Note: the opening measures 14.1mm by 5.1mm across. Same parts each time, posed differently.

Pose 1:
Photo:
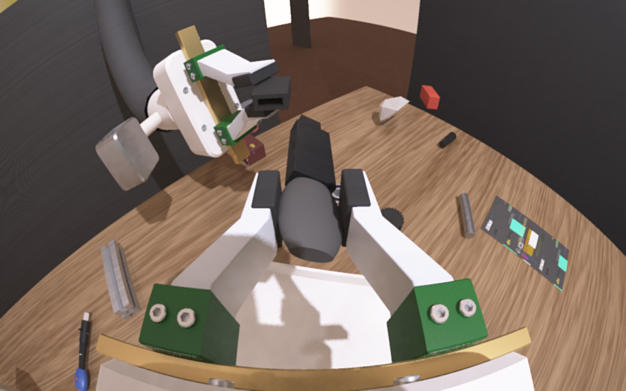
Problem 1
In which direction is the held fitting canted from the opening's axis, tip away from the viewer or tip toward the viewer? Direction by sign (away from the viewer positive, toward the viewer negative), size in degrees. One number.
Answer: +6
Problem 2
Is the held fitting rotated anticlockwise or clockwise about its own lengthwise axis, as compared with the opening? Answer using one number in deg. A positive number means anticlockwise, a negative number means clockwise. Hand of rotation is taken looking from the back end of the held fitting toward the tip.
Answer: -28
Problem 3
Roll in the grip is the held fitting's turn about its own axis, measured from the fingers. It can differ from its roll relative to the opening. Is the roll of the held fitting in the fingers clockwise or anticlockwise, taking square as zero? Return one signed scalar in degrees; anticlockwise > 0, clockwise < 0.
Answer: -28
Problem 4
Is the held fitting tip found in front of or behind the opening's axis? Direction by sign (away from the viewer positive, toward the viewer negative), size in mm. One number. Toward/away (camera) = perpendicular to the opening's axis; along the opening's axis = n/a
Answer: +9.2
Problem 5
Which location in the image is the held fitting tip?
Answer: (309, 120)
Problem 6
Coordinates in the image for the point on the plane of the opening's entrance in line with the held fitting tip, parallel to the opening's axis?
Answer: (309, 120)

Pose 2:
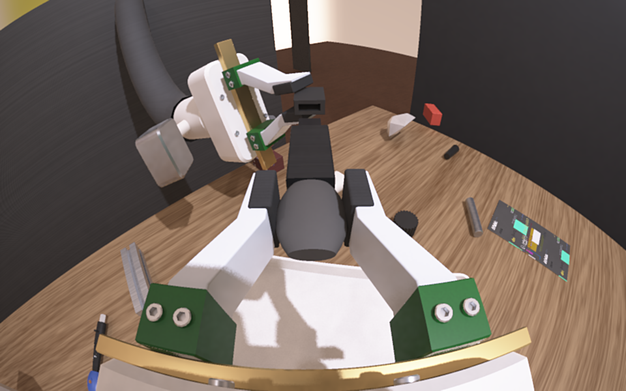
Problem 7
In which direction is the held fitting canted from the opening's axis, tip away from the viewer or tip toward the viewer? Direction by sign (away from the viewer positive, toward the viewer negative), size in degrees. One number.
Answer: 0
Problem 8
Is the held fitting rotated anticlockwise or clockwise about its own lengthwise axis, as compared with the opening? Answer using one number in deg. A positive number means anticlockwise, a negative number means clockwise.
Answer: 0
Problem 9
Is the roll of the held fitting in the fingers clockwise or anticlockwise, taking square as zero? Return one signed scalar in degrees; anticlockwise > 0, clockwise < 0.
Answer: 0
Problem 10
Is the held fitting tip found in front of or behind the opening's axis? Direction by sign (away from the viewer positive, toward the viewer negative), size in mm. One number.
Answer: 0.0
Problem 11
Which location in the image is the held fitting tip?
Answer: (309, 120)
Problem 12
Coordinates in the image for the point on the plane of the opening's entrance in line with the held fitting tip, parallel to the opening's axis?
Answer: (309, 107)

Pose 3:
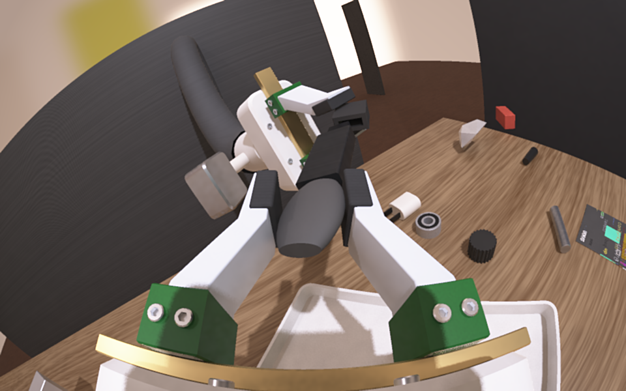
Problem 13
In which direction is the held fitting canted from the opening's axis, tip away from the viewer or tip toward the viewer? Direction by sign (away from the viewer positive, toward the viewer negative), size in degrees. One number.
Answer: -2
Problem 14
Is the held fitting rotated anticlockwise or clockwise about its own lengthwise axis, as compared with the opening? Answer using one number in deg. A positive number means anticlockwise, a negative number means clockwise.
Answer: +9
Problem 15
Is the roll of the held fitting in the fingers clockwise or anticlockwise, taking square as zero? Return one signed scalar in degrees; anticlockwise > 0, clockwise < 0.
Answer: +26
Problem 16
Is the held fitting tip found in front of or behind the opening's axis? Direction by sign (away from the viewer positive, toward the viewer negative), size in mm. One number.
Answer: +2.7
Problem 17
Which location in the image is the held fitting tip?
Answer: (339, 126)
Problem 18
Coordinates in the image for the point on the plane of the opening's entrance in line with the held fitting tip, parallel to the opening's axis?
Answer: (340, 125)

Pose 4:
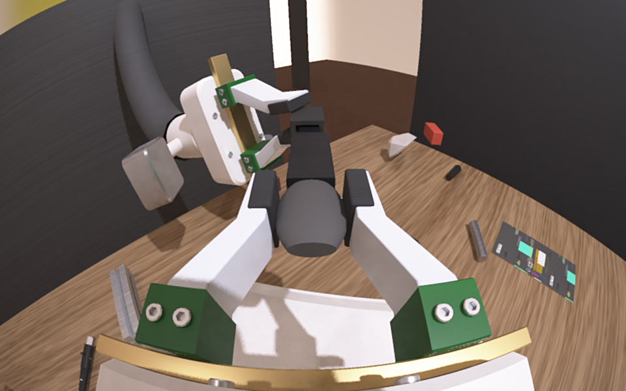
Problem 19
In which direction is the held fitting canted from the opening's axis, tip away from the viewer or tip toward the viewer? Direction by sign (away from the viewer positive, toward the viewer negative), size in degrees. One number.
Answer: +1
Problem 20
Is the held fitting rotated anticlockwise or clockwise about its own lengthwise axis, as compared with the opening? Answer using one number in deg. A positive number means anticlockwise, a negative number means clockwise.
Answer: +1
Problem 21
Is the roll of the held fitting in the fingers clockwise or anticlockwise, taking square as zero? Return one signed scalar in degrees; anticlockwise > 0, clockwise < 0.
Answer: 0
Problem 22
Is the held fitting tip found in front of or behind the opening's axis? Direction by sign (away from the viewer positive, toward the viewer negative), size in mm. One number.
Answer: +0.5
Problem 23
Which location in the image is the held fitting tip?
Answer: (310, 129)
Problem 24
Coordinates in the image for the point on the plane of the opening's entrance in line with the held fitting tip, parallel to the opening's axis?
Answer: (310, 129)

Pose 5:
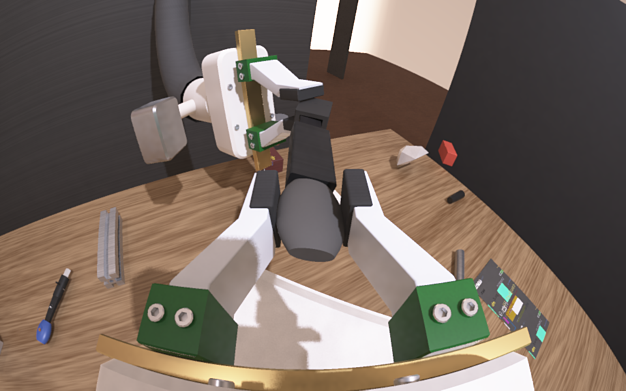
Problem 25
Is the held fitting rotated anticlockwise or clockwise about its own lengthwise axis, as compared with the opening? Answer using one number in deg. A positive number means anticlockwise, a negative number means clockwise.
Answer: -10
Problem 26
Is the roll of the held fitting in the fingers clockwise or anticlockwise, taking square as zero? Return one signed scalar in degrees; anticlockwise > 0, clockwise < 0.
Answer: -20
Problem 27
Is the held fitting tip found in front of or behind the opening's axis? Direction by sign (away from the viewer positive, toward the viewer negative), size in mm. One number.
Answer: -1.8
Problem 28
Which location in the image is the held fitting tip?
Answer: (309, 120)
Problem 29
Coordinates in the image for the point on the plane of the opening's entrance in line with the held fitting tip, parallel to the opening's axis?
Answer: (310, 118)

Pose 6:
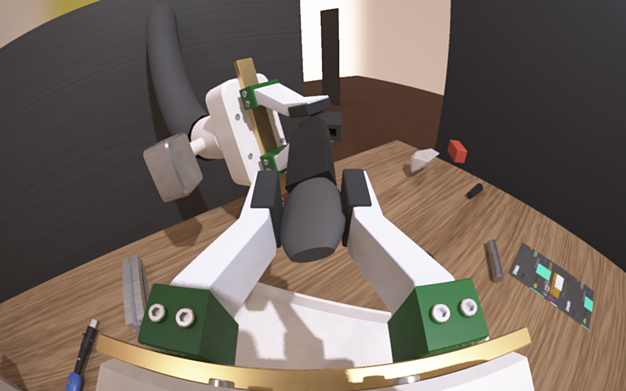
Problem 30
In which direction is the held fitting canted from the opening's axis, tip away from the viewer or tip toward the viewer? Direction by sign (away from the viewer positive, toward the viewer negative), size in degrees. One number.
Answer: -6
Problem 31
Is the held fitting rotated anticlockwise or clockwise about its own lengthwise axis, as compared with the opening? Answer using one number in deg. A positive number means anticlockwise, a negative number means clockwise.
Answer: +25
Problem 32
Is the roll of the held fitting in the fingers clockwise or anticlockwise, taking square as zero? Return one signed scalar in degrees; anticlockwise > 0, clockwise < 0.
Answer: +25
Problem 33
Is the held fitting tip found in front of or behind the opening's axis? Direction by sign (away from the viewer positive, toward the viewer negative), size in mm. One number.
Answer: -6.0
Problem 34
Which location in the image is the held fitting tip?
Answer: (309, 120)
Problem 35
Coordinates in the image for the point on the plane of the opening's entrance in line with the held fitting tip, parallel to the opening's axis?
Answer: (310, 119)

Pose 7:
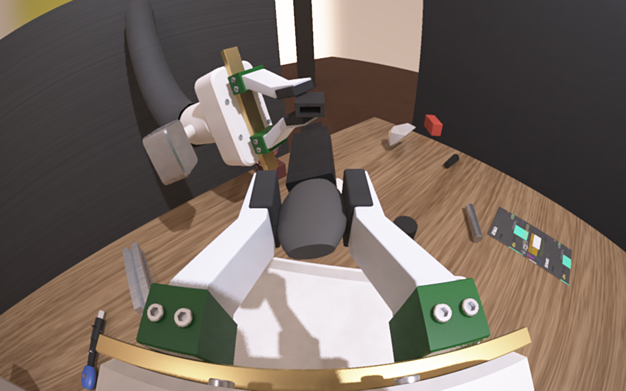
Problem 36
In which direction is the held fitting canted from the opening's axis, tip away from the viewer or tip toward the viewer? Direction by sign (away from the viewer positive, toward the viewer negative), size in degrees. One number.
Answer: 0
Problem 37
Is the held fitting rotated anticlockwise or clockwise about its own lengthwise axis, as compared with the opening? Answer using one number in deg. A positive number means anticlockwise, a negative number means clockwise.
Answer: +16
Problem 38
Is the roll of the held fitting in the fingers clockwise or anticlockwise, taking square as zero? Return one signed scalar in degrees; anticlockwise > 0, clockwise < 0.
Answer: +16
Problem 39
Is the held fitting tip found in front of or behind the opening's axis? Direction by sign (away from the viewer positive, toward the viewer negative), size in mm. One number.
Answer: +0.1
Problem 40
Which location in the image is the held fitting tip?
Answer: (312, 126)
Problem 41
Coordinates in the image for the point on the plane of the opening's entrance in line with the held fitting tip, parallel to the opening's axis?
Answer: (312, 110)
